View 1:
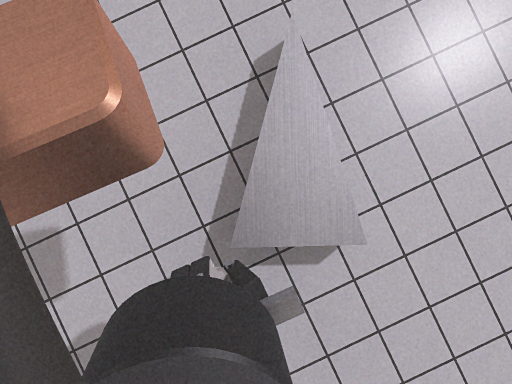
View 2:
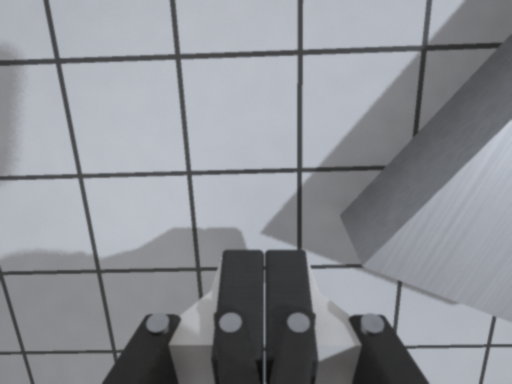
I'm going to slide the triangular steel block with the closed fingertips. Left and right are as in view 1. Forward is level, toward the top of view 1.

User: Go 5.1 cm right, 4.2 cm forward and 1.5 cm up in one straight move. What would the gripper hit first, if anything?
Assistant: The triangular steel block
